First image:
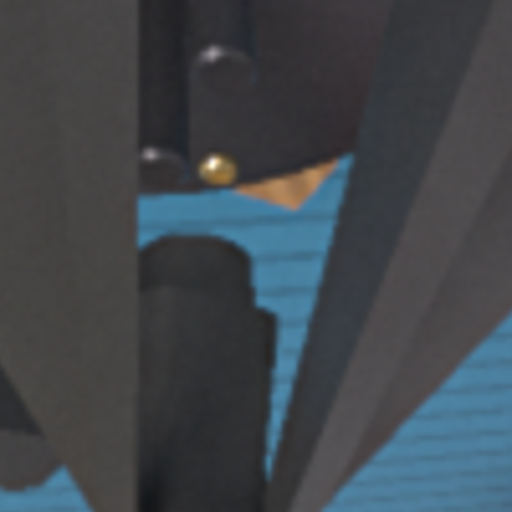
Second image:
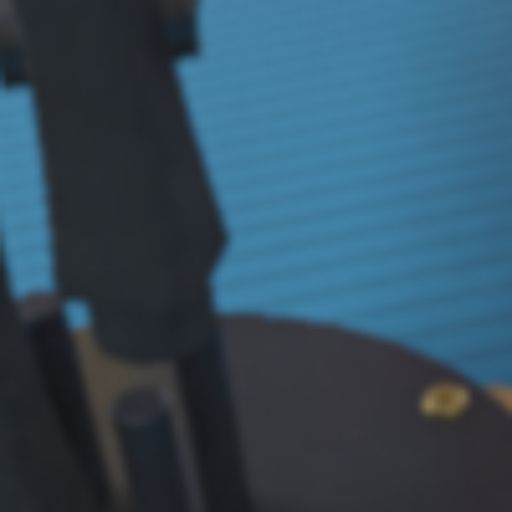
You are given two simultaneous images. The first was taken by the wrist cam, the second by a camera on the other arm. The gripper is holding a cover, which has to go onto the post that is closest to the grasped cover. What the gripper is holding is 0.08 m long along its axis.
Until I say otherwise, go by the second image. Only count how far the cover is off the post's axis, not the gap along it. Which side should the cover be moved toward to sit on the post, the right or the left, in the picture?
left

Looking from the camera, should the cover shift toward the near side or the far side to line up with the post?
Far side
